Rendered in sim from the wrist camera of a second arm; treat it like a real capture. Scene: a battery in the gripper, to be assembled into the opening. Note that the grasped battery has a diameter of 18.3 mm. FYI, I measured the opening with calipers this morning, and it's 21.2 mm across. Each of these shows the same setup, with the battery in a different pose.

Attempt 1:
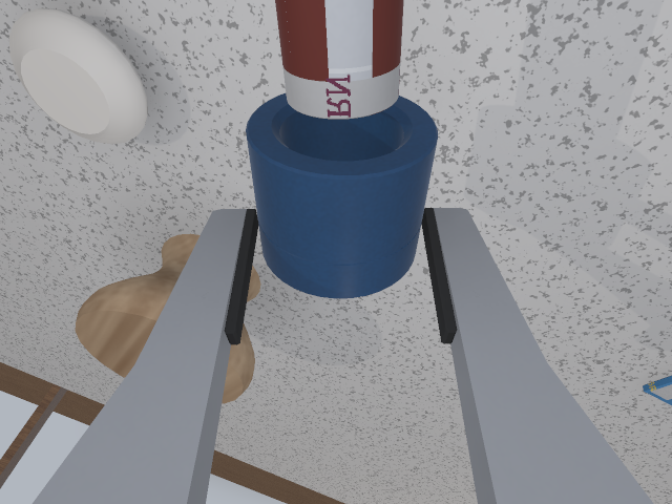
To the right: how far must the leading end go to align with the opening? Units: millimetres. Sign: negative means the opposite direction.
0

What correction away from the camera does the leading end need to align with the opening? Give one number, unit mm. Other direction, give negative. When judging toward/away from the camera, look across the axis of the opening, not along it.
-1

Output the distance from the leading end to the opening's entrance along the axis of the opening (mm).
4 mm

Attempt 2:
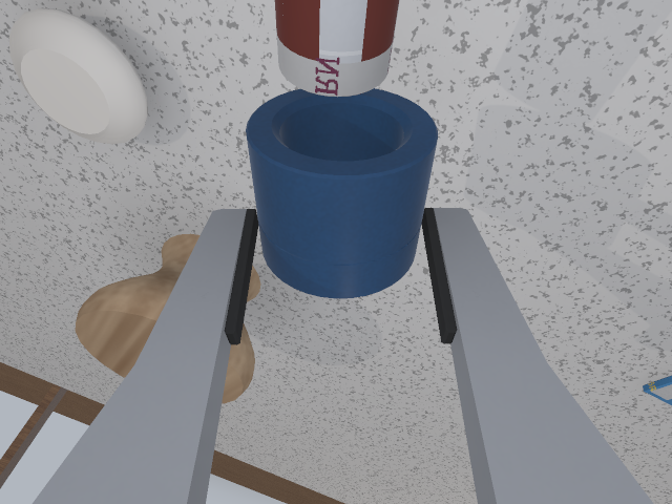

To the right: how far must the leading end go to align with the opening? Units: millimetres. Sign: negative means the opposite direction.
2

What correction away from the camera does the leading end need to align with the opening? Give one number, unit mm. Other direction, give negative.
-6

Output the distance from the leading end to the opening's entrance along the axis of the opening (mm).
7 mm

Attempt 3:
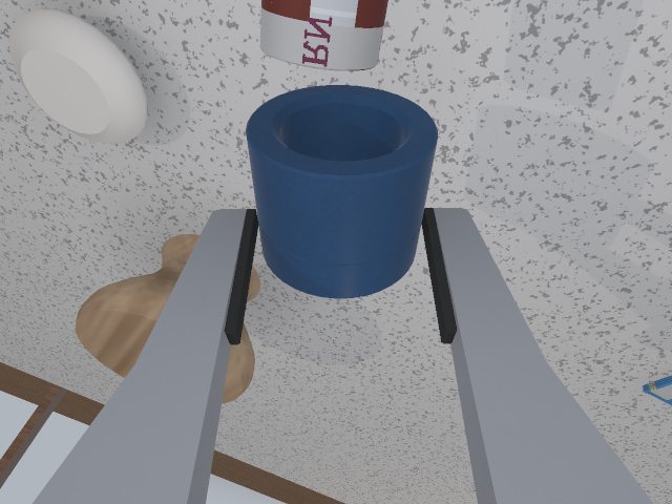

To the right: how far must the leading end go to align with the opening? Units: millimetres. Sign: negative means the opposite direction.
4

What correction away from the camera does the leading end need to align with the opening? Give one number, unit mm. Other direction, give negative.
-2

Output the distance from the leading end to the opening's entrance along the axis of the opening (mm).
10 mm

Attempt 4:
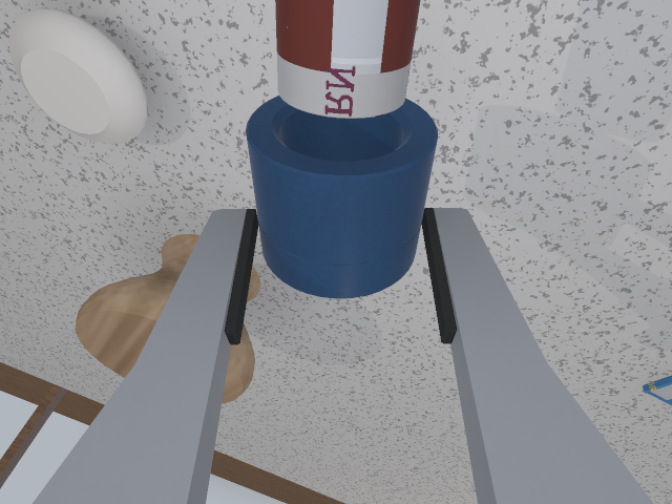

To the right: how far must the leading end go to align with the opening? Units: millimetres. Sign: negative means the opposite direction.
0

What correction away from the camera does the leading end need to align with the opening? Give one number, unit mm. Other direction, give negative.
7

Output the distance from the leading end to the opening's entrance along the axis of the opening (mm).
8 mm

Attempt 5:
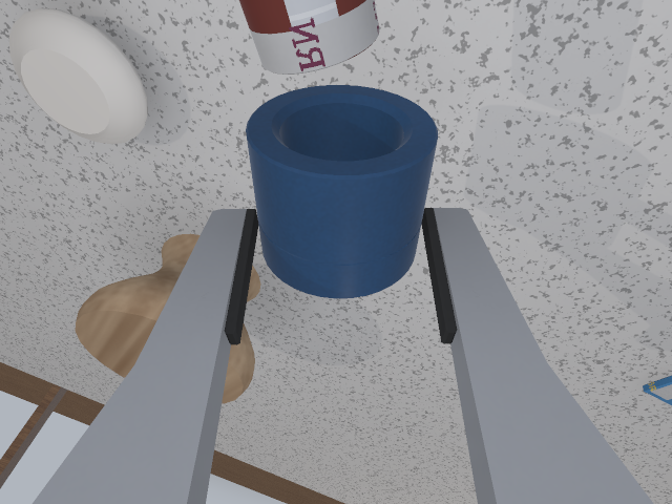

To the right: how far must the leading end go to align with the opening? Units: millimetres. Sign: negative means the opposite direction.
4

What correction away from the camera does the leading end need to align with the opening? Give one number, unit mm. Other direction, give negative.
-1

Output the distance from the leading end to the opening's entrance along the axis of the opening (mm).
12 mm
